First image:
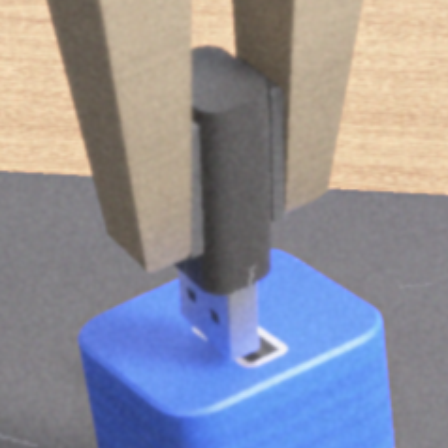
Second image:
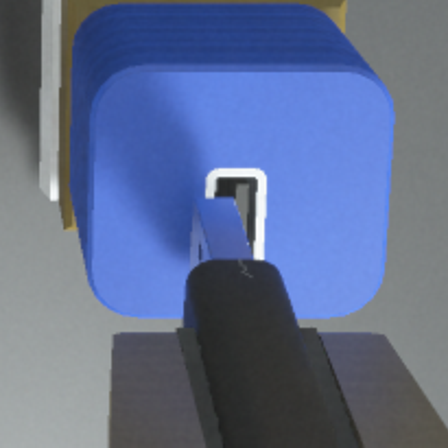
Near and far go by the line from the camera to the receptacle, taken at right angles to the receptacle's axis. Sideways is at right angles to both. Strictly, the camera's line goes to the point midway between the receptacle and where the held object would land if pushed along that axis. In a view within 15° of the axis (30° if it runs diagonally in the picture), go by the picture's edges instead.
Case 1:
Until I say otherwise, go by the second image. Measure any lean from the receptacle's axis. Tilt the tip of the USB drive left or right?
Left

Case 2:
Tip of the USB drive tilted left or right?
Right

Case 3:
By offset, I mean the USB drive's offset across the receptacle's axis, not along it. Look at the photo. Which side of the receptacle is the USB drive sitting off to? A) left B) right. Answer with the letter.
A

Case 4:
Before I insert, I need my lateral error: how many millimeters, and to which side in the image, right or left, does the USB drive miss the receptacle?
3.1 mm, left

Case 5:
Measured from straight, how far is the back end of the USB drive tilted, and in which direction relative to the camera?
9°, away from the camera

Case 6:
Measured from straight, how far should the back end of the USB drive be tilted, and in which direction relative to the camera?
9°, toward the camera

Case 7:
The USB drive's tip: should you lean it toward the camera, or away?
away
